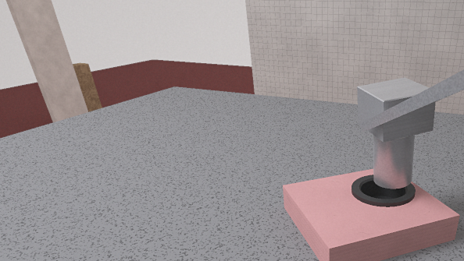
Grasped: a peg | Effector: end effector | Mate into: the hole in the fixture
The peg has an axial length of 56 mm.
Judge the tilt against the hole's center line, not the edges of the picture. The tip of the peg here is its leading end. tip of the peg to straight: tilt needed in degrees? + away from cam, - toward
-5°
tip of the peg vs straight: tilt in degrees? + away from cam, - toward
+5°
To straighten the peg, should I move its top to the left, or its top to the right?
Top to the right
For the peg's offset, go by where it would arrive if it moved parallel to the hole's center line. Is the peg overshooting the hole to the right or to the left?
right
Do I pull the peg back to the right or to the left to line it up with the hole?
left
